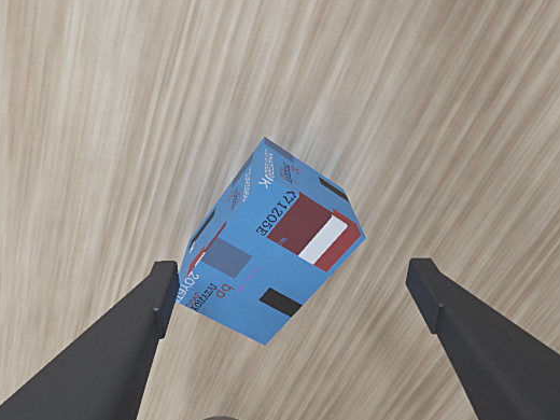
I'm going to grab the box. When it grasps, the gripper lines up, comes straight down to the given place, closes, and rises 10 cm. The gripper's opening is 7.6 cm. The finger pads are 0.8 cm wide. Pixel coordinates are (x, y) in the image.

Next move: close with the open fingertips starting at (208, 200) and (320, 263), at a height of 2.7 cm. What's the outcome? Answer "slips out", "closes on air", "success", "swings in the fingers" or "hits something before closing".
success
